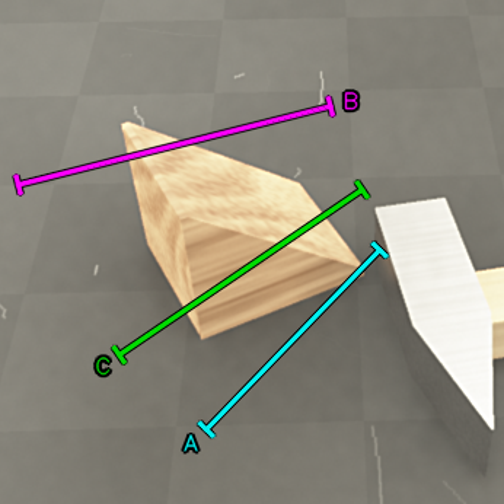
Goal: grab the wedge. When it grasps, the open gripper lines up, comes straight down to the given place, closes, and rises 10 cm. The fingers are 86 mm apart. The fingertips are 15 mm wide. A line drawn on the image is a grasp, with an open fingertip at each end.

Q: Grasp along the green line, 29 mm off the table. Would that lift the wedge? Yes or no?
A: No
